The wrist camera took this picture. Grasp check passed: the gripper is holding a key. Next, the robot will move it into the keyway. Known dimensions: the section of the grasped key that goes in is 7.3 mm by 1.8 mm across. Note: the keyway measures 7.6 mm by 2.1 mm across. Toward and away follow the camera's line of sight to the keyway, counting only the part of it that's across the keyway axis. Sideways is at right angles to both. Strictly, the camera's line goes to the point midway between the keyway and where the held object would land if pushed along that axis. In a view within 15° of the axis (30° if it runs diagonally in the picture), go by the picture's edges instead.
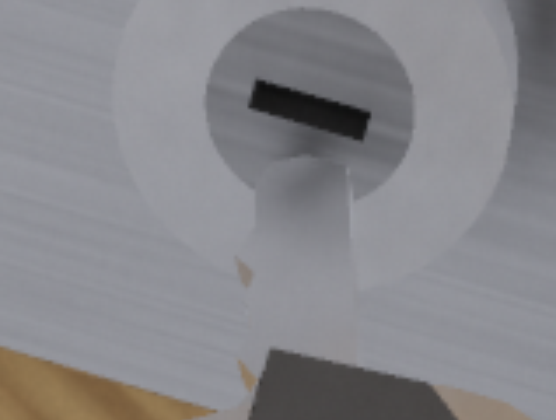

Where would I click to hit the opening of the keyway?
(309, 109)
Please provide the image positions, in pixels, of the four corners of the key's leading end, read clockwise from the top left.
(271, 162), (305, 155), (311, 181), (277, 188)
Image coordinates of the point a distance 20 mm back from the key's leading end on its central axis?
(290, 319)
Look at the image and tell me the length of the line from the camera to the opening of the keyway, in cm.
12.8 cm
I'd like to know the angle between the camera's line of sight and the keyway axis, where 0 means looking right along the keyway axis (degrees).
21°
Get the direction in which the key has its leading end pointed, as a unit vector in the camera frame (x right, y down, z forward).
[0.00, -0.40, 0.92]
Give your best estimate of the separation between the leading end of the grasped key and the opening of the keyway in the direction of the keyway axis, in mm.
1.7 mm
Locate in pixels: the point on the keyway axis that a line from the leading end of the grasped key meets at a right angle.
(305, 119)
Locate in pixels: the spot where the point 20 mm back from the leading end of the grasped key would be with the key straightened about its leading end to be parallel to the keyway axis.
(236, 305)
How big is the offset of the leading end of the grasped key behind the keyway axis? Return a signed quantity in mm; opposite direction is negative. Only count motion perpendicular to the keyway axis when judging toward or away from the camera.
3.6
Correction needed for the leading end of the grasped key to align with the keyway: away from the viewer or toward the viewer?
Toward
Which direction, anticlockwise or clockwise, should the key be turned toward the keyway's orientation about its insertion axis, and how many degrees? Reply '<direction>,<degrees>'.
clockwise,27
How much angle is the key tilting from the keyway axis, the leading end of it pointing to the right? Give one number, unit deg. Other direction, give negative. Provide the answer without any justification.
-8
